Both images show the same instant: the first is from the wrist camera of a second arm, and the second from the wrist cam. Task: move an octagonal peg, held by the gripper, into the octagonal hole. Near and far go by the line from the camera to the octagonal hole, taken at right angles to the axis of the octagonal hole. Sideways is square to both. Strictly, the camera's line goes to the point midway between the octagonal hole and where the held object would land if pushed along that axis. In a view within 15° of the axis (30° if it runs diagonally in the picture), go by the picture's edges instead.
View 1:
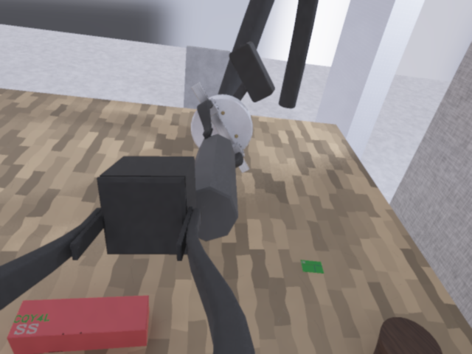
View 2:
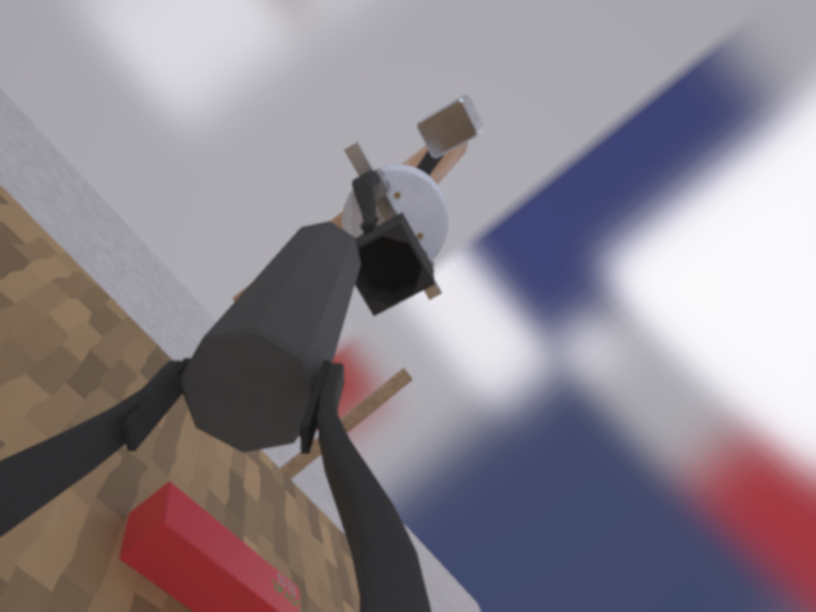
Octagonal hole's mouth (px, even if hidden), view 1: (161, 189)
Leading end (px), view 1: (207, 215)
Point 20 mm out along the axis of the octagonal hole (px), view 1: (168, 176)
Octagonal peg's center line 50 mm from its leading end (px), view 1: (212, 184)
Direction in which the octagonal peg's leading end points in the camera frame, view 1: [0.02, 0.34, -0.94]
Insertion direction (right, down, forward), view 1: [0.00, 0.32, -0.95]
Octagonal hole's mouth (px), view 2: (386, 271)
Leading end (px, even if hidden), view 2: (324, 256)
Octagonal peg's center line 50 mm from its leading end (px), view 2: (307, 287)
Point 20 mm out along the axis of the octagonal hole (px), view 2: (384, 281)
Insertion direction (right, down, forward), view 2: [0.02, -0.31, 0.95]
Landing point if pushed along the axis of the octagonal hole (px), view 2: (328, 251)
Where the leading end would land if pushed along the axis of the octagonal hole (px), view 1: (206, 225)
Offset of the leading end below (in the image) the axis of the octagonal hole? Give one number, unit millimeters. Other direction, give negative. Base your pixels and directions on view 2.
-9.8
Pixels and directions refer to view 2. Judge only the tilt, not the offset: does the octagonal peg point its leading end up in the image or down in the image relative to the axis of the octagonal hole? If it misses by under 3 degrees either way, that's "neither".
neither
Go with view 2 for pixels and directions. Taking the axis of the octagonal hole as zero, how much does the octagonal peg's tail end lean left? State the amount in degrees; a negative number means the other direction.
-1
